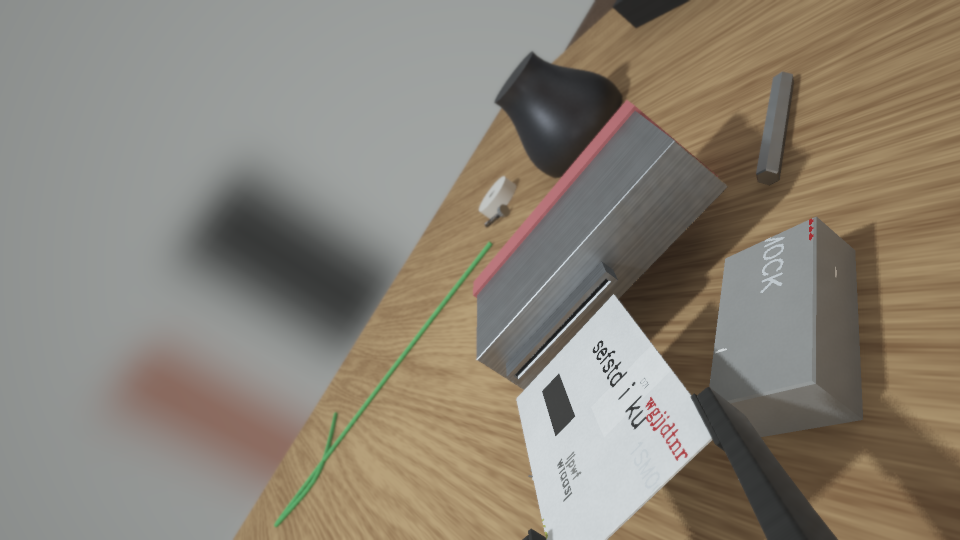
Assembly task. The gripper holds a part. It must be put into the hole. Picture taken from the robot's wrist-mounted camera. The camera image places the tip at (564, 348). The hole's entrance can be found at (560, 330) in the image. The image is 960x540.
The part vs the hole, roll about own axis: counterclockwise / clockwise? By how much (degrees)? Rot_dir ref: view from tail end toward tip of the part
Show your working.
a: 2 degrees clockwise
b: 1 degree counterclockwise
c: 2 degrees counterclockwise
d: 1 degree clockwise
Across its tip, its midline runs from (519, 396) to (611, 297)
Matched to the hole, that would run from (521, 398) to (609, 295)
So it's rolled about 2° clockwise
=> a
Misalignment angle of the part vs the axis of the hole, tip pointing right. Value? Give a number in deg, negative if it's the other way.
-5
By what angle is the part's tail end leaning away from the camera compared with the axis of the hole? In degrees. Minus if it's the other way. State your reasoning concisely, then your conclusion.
If it were straight, the part would be seen about 34° from end-on
It's seen about 28° from end-on
Its tail end leans 34 - 28 = 6° toward the camera, so its tip points away from the camera
=> -6
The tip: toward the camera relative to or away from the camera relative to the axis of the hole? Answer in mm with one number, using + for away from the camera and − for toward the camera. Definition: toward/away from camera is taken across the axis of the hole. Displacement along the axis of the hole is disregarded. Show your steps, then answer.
Tip at (564, 348), hole at (560, 330)
Gap along the axis ≈ 12.5 mm
Pushed straight in, it lands at (560, 330)
Its miss has a component of 0.0 px away from the camera
Scale that way ≈ 2.2 px/mm
Offset = 0.0 / 2.2 = 0.0 mm
=> 0.0
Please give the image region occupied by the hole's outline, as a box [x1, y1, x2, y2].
[516, 281, 607, 376]
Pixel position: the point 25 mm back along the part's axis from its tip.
(578, 381)
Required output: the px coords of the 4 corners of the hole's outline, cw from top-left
(604, 281), (607, 283), (519, 376), (516, 374)
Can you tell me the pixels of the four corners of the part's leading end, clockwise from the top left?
(610, 296), (612, 298), (520, 397), (518, 395)
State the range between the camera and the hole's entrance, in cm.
23.2 cm
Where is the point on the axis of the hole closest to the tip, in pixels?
(564, 348)
